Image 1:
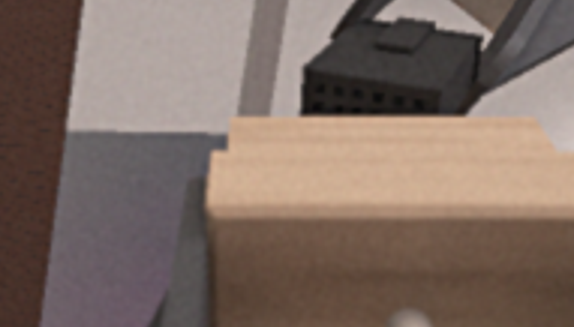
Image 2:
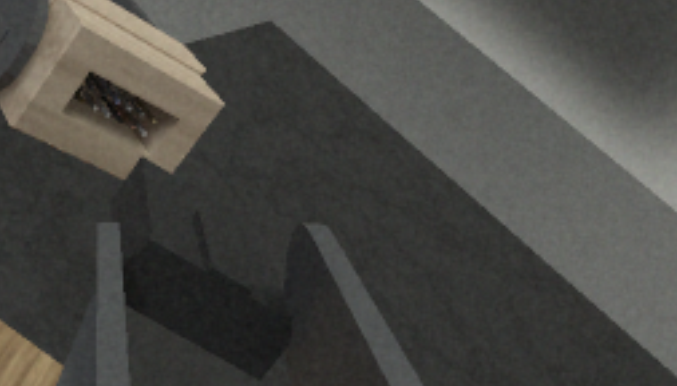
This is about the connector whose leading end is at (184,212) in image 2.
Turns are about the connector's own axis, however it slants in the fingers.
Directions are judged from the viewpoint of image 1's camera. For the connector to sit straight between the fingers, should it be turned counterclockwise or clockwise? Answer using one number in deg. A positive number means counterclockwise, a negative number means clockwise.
-32
